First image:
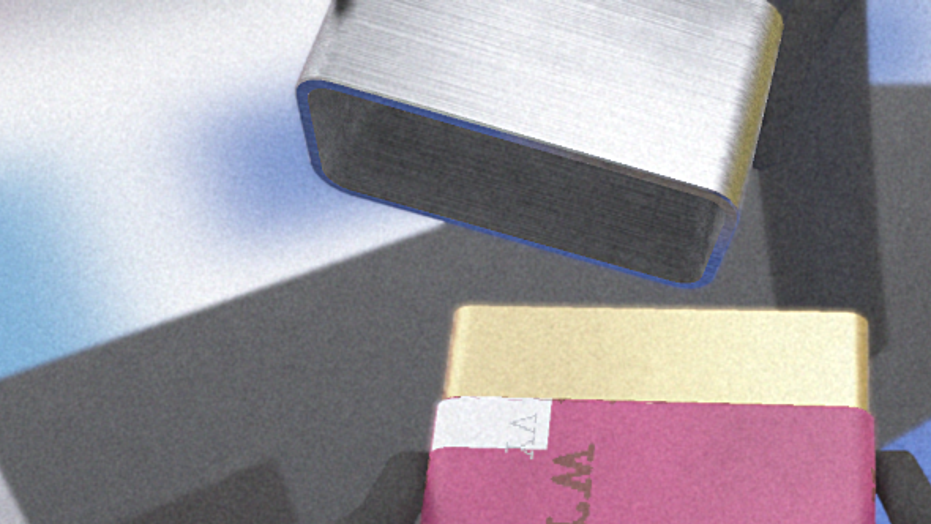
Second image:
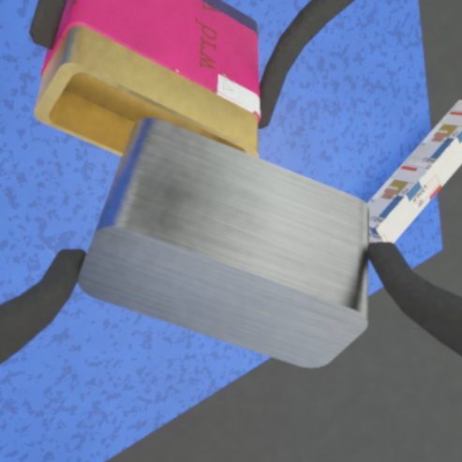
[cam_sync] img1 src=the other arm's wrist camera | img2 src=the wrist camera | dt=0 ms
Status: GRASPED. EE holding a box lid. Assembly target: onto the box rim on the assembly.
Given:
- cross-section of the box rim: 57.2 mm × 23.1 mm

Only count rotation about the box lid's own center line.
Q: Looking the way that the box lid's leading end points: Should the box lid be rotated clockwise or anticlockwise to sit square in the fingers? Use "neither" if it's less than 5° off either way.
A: anticlockwise
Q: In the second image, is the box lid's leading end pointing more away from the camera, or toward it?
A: away
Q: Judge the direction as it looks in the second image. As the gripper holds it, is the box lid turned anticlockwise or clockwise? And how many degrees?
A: 22° clockwise
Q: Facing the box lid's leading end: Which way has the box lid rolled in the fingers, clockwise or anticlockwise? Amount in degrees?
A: 22° anticlockwise
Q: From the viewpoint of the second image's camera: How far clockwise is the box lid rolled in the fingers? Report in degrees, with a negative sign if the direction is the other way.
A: 22
